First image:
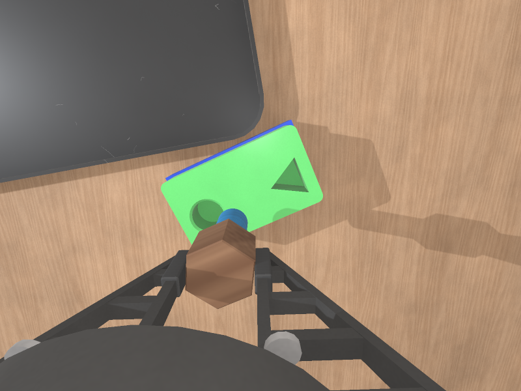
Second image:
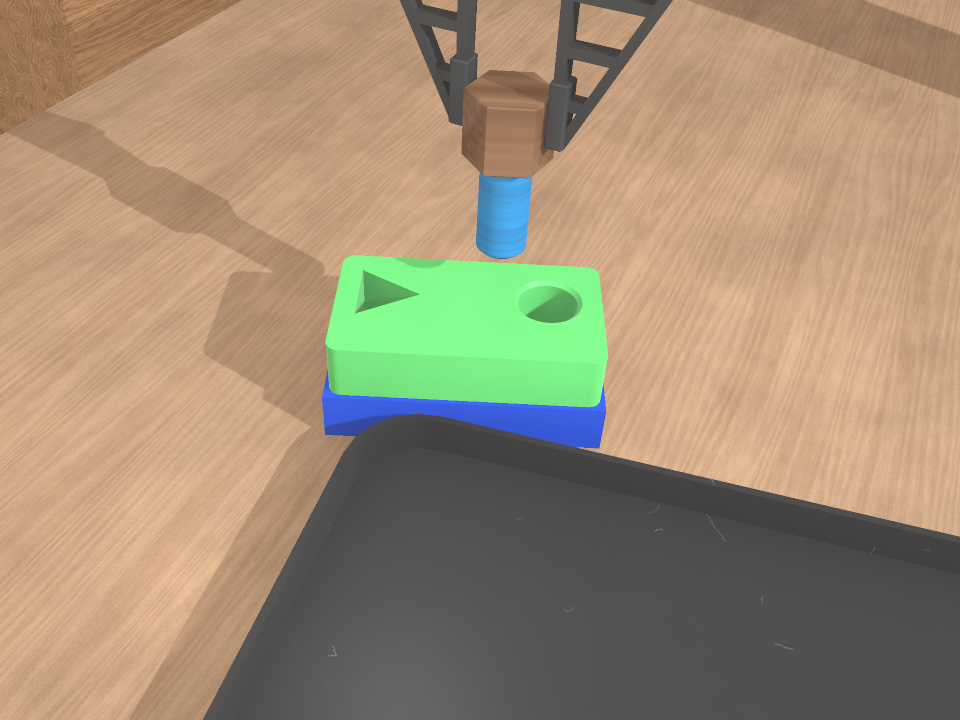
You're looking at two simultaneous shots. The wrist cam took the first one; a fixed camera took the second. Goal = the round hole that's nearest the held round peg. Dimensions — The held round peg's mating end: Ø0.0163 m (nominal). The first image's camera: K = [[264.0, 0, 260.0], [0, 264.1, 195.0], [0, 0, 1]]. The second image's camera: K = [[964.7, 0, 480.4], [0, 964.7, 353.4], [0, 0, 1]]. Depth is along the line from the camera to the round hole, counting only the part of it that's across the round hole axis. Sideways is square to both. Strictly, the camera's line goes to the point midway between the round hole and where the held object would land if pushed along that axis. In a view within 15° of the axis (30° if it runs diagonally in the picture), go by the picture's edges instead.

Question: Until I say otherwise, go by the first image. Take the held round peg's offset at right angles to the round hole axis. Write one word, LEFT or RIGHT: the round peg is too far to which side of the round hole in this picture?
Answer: RIGHT

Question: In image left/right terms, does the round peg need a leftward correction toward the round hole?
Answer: Yes

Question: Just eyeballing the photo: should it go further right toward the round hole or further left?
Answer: It should go further left.

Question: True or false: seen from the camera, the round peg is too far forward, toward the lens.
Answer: True
